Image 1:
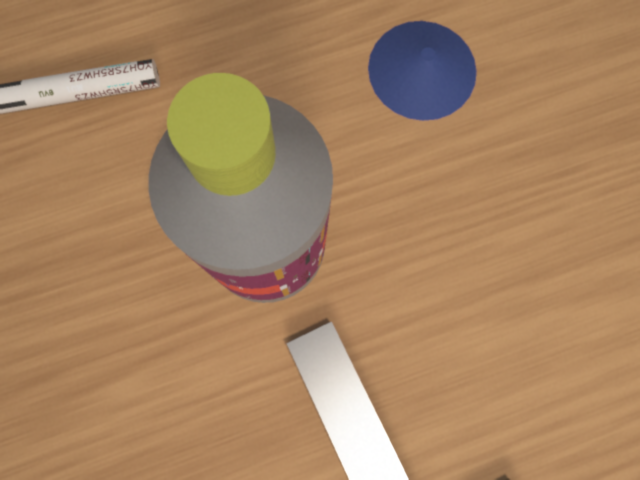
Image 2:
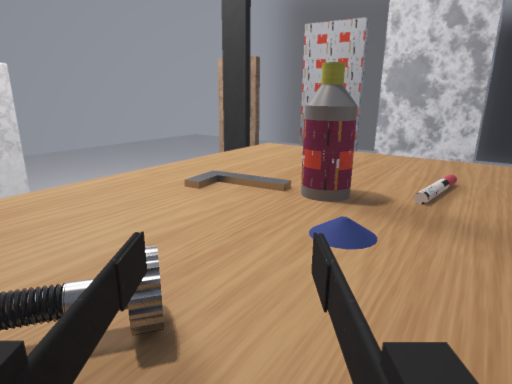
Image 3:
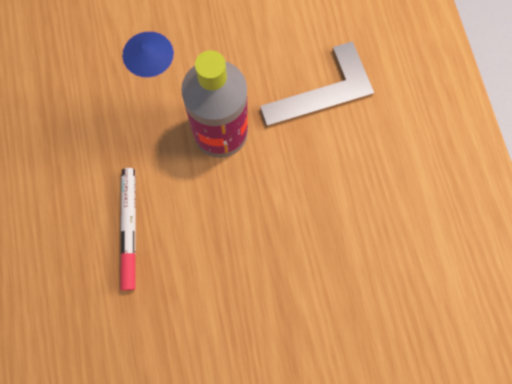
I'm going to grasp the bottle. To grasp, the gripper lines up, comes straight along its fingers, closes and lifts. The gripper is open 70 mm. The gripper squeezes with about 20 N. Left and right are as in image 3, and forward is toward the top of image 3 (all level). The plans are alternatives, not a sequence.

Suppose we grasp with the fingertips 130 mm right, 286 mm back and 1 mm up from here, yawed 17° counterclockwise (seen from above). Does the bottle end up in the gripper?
No.

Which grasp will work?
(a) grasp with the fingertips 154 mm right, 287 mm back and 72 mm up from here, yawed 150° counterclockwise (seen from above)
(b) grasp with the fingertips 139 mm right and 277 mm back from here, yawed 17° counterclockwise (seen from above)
(a)

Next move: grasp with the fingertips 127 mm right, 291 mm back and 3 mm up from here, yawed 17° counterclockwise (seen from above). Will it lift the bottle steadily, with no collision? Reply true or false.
false

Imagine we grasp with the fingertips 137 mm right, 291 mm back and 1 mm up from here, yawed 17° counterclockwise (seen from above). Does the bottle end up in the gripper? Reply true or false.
false

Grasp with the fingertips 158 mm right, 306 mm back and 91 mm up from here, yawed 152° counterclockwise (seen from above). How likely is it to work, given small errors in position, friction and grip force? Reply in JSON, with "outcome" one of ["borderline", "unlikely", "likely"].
{"outcome": "borderline"}

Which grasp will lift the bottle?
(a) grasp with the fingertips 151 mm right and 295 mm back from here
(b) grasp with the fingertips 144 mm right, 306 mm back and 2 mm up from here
(a)
